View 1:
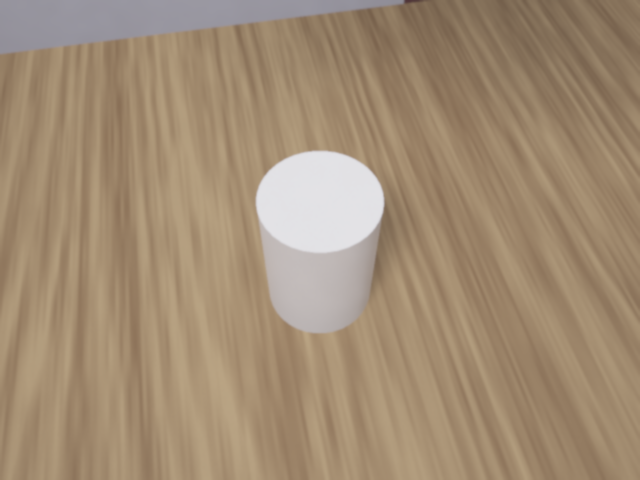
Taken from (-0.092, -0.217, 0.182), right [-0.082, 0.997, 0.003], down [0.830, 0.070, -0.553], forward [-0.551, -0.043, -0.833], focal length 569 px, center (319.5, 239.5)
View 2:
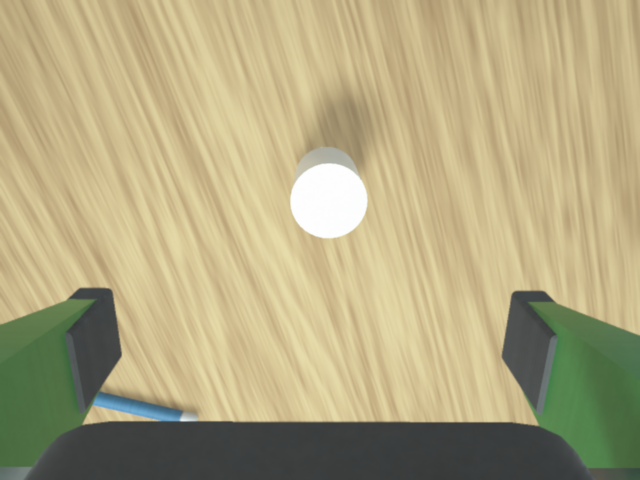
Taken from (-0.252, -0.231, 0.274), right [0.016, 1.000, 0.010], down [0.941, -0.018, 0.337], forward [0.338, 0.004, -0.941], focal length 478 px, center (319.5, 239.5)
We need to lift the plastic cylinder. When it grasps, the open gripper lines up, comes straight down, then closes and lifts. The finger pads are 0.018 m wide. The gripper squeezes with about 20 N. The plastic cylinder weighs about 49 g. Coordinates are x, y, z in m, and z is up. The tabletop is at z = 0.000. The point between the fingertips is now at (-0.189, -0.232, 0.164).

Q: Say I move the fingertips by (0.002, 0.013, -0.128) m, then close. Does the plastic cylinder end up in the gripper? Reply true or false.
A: true
